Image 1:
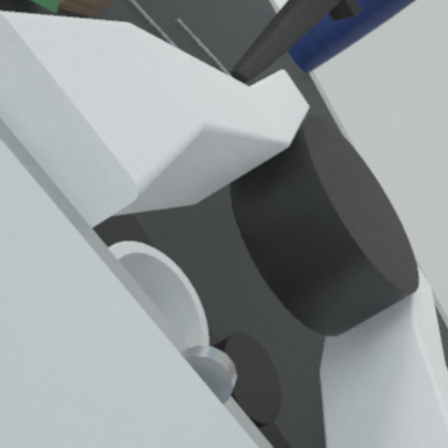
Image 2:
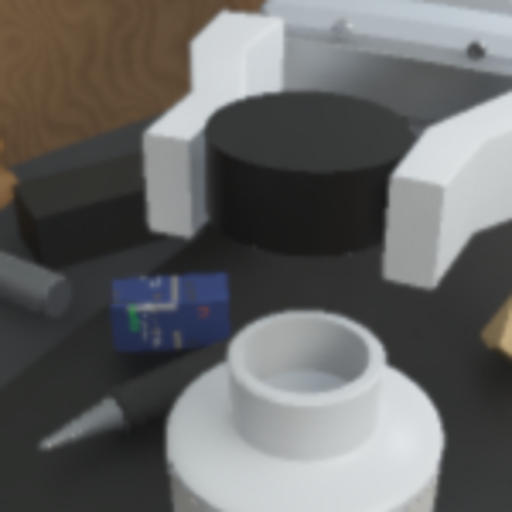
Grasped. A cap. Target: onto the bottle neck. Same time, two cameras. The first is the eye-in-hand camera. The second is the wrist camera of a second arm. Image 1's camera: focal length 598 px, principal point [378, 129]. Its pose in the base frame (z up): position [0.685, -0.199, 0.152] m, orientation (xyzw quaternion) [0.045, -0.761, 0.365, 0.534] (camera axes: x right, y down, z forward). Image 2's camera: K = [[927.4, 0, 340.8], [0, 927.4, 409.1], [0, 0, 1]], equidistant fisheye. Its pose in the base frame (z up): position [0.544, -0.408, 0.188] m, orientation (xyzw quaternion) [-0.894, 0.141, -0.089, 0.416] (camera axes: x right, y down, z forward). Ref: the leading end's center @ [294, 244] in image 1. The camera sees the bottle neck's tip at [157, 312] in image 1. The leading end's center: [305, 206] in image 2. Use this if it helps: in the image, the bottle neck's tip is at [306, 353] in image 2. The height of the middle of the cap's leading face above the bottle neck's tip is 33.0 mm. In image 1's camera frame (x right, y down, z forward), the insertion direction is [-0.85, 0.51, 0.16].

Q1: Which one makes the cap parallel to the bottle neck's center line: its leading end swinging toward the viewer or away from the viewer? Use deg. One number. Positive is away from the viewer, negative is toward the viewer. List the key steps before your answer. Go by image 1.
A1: Leading end at [294, 244]
10 mm back along its center line: [336, 217]
If it were straight, that would be at [337, 219]
The difference has a component of 0.1 px toward the viewer
At about 1.56 px/mm, that's 0.1 / 1.56 = 0.1 mm
Its rear end leans asin(0.1 / 10) = 1° that way, so its leading end points away from the viewer
So: -1
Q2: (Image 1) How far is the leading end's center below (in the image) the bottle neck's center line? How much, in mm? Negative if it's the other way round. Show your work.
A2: Leading end at [294, 244], bottle neck at [157, 312]
Gap along the axis ≈ 33.0 mm
Pushed straight on, it lands at [159, 322]
Its miss has a component of 9.6 px toward the bottom of the picture
Scale that way ≈ 4.97 px/mm
Offset = 9.6 / 4.97 = 1.9 mm
So: +1.9
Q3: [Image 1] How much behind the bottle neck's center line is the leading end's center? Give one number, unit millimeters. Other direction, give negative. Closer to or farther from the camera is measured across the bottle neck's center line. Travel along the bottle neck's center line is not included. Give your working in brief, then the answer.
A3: Image 1: leading end at [294, 244], bottle neck at [157, 312]
Image 2: leading end at [305, 206], bottle neck at [306, 353]
Let g be the gap along the axis, d the offset away from image 1's camera, and s the offset downward in image 1
s ≈ 1.9 mm
In image 1 it looks 26.5 mm out along the axis: 0.82 g + 0.57 d = 26.5
In image 2 it looks 27.8 mm out along the axis: 0.81 g - 0.46 d + 0.37 s = 27.8
Solving: g = 32.9 mm, d = -0.9 mm
So: -0.9
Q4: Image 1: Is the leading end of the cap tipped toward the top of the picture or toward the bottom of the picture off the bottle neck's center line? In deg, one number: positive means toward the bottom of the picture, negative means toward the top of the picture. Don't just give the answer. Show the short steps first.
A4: Leading end at [294, 244]
10 mm back along its center line: [336, 217]
If it were straight, that would be at [337, 219]
The difference has a component of 1.3 px toward the top of the picture
At about 5.3 px/mm, that's 1.3 / 5.3 = 0.2 mm
Its rear end leans asin(0.2 / 10) = 1° that way, so its leading end points toward the bottom of the picture
So: +1
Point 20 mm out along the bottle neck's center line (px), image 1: [237, 265]
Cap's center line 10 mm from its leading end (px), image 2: [307, 159]
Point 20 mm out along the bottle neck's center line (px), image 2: [308, 270]
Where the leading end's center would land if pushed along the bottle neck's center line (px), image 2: [302, 347]
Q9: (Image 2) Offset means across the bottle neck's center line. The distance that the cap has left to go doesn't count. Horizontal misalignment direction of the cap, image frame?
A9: left
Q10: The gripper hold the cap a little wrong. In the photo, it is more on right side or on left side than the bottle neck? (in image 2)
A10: Left side
